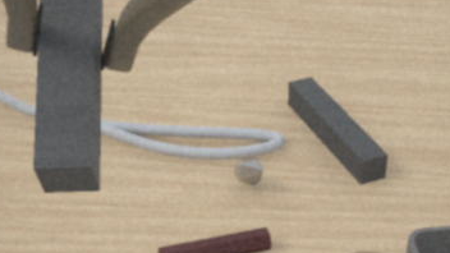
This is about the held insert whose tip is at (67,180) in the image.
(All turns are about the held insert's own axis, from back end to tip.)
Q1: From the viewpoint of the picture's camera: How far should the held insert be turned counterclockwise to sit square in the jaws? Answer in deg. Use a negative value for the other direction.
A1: -15
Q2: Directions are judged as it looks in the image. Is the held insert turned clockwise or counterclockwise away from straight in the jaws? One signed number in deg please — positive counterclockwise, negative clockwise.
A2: 15
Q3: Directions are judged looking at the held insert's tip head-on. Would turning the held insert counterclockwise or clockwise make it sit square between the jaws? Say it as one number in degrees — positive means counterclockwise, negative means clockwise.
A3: -15
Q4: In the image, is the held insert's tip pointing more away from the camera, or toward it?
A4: Toward
